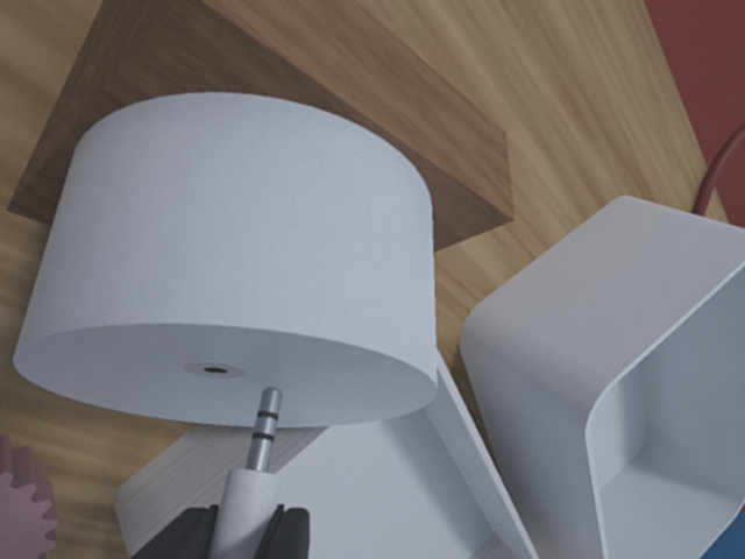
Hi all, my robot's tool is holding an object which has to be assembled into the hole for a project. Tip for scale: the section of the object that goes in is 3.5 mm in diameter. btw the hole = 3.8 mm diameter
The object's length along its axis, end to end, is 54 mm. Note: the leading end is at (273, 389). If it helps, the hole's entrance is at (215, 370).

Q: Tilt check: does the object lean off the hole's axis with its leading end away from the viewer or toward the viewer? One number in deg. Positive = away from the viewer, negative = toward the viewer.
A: 4
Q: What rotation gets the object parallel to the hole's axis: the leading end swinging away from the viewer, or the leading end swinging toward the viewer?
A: toward
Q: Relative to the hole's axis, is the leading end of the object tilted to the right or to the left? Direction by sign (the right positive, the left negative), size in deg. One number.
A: 7
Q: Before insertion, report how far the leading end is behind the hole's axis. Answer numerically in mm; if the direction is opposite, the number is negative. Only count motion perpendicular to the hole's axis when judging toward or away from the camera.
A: 3.3
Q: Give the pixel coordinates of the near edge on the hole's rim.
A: (215, 367)
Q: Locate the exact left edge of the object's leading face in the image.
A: (266, 388)
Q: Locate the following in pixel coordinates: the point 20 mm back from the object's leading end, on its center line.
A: (246, 516)
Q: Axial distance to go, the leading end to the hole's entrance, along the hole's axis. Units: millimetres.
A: 1.7 mm
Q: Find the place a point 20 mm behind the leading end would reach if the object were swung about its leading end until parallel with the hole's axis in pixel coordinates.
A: (261, 518)
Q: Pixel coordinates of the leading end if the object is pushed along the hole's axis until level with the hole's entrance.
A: (274, 379)
